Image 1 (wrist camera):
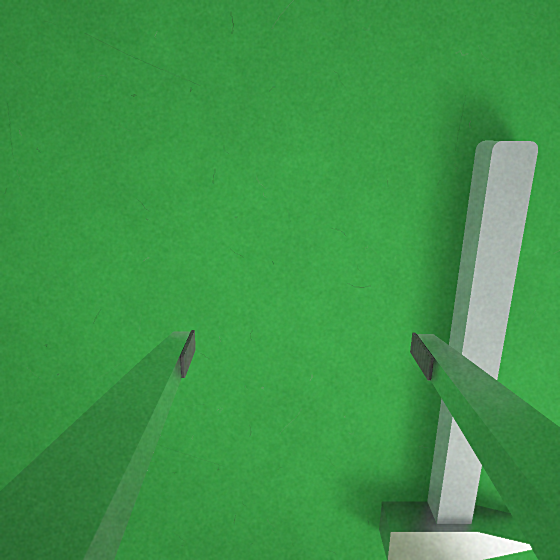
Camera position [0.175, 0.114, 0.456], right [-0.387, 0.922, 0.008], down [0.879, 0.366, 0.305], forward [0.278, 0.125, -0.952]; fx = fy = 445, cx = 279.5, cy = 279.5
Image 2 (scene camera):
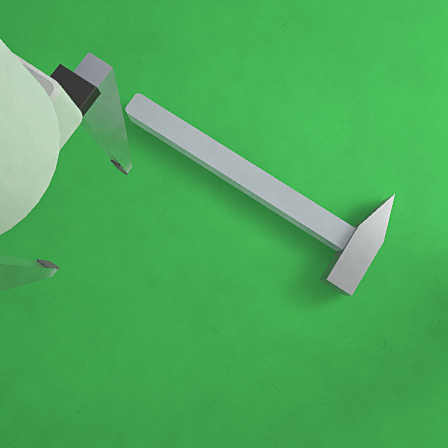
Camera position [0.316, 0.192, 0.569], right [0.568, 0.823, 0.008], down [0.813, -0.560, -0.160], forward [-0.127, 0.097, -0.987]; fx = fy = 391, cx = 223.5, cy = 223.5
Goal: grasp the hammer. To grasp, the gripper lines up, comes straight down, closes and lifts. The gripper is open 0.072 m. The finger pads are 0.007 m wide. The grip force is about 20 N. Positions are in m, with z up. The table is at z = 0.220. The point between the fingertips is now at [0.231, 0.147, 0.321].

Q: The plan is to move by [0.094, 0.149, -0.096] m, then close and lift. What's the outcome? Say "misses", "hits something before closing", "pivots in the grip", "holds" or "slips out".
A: holds

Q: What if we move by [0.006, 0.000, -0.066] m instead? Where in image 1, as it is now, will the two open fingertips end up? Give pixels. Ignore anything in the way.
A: [215, 290] and [365, 292]

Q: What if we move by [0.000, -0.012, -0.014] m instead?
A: [169, 311] and [369, 313]

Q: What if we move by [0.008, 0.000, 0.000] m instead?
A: [187, 360] and [399, 362]

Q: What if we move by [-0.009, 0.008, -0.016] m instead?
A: [232, 306] and [429, 308]

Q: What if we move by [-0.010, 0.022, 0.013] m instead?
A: [265, 356] and [499, 358]

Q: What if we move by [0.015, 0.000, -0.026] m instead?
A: [194, 342] and [374, 344]

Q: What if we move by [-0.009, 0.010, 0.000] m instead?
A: [234, 326] and [451, 329]
